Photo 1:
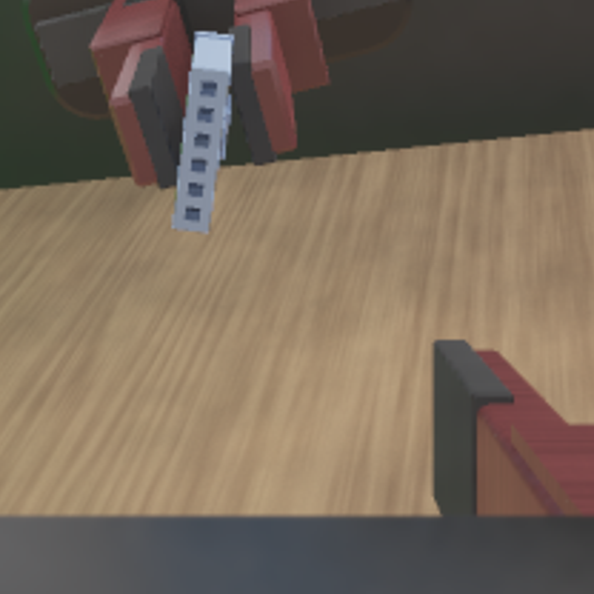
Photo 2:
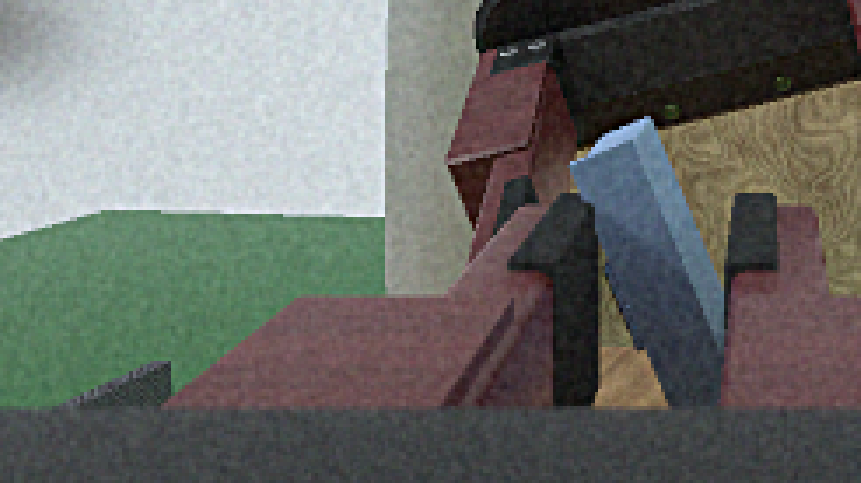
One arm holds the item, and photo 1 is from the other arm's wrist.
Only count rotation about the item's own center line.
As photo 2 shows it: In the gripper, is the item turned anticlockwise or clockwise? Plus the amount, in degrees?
Anticlockwise, 23°
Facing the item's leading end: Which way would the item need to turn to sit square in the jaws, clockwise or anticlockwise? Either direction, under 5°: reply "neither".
Anticlockwise
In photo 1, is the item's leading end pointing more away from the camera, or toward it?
Toward
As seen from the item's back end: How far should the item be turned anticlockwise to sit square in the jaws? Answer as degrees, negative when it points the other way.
-23
